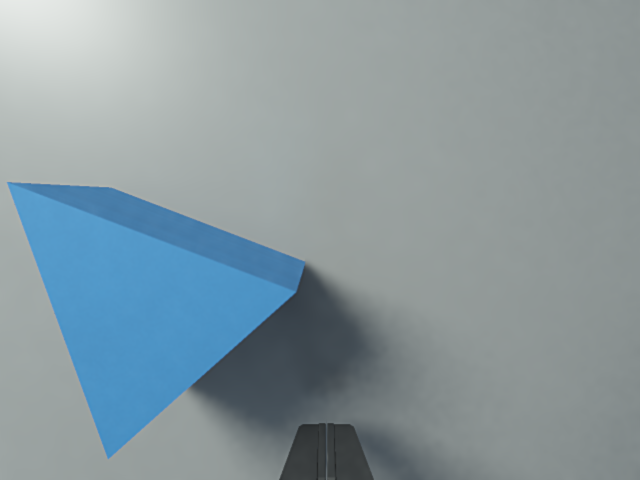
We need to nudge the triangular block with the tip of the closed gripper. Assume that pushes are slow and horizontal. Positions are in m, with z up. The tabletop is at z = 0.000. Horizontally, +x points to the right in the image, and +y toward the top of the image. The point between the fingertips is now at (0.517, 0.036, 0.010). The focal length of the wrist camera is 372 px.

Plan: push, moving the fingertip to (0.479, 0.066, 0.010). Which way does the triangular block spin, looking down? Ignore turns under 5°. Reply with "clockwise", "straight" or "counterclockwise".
clockwise

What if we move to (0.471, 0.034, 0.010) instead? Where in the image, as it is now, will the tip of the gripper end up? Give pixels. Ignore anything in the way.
(134, 438)

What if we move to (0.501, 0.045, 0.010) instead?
(255, 395)

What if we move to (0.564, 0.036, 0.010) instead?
(522, 432)

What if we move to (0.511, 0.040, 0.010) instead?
(298, 416)
